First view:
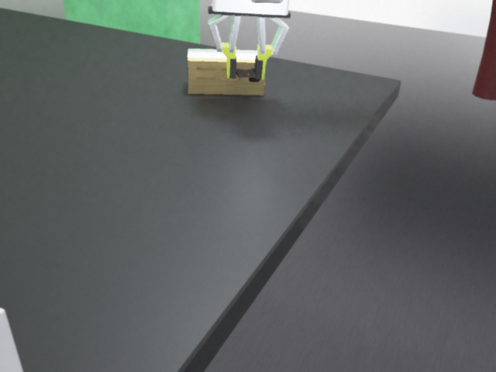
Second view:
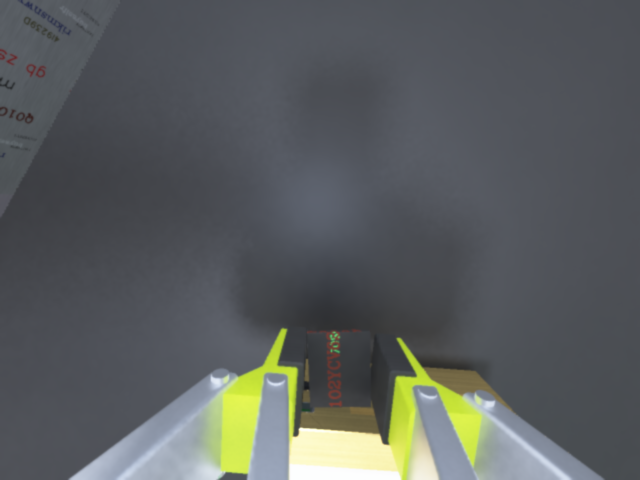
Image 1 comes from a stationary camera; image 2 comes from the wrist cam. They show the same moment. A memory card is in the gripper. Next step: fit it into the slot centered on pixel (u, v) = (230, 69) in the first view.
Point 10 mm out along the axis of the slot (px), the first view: (230, 71)
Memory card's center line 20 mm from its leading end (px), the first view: (245, 73)
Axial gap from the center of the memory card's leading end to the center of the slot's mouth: 2 mm
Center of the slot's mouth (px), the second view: (382, 412)
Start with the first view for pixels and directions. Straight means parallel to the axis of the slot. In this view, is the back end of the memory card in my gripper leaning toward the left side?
No
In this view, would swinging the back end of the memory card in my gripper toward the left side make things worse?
No
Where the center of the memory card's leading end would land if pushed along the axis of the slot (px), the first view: (242, 69)
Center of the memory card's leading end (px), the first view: (242, 69)
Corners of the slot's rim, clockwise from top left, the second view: (349, 407), (412, 411), (415, 418), (350, 413)
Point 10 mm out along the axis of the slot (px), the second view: (384, 389)
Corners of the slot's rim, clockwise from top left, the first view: (221, 68), (239, 68), (239, 71), (221, 70)
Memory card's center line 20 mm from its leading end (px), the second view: (339, 359)
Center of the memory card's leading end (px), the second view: (340, 405)
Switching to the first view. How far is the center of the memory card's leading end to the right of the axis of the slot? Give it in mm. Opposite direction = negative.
17
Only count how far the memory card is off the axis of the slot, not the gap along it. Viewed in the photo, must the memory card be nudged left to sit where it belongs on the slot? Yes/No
Yes
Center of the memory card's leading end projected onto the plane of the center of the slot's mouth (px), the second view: (339, 411)
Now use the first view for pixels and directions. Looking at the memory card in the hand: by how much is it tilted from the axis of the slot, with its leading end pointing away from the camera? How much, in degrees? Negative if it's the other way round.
1
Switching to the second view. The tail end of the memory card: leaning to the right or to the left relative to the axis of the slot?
Left
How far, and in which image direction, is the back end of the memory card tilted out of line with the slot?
6° to the left
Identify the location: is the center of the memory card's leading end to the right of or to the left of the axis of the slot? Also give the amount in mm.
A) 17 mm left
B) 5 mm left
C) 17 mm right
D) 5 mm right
A
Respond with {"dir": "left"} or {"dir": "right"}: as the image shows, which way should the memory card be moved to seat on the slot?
{"dir": "right"}
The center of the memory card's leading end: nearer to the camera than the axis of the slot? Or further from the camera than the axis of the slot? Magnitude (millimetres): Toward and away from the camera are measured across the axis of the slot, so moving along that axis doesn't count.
5 mm nearer
